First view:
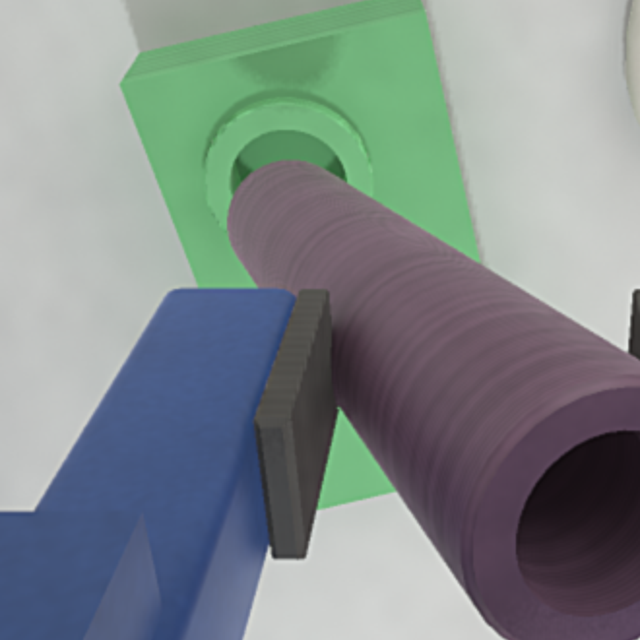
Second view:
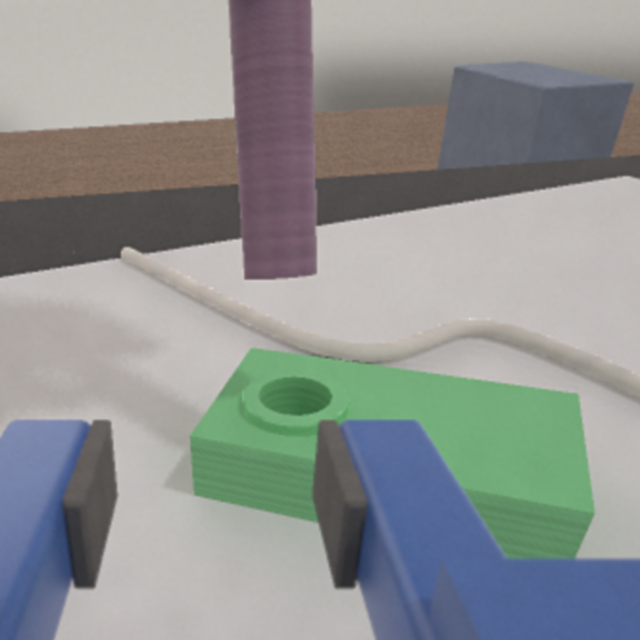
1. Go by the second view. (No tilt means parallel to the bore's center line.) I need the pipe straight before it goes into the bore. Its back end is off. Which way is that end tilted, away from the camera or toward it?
Away from the camera.

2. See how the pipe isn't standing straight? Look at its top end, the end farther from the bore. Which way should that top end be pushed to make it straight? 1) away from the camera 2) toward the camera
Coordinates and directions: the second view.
2

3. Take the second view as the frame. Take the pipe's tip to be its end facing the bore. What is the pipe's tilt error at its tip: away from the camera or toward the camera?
The tip is off by 18° toward the camera.

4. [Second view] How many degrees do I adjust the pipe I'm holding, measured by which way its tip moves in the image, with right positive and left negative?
-4°

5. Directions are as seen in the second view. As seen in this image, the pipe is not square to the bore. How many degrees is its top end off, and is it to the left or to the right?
4 degrees, to the left

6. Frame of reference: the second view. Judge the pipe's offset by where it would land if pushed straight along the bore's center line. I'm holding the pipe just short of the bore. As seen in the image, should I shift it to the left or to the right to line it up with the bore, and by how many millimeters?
To the right, 4.6 mm

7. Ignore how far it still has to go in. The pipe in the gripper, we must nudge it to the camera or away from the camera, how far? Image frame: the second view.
To the camera, 4.3 mm.

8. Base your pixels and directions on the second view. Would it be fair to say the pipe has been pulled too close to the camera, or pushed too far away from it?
pushed
